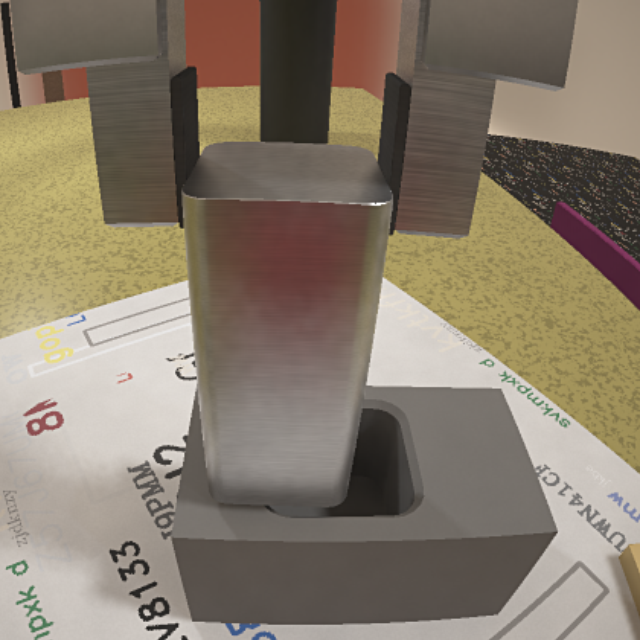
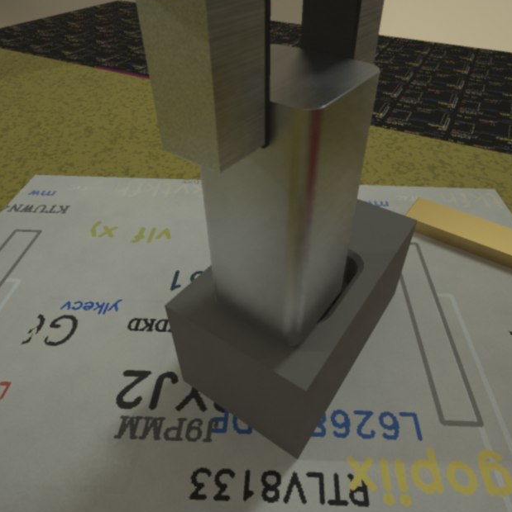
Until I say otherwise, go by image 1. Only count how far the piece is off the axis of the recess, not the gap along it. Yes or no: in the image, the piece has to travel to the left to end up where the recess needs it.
No

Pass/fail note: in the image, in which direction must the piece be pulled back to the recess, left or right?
Right

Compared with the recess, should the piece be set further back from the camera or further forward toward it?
Further back
